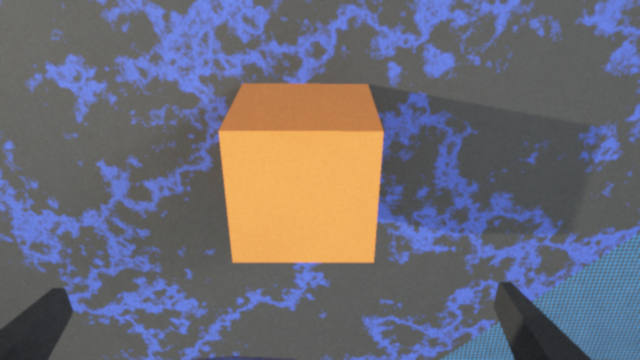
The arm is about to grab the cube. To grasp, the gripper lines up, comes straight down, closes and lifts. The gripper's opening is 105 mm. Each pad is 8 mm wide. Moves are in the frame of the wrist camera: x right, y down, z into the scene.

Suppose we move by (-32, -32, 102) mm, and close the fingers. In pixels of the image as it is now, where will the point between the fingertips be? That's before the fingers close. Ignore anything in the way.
(232, 173)

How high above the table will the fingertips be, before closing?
37 mm

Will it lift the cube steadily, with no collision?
No

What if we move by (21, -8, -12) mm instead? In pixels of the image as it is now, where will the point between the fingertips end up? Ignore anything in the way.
(371, 272)
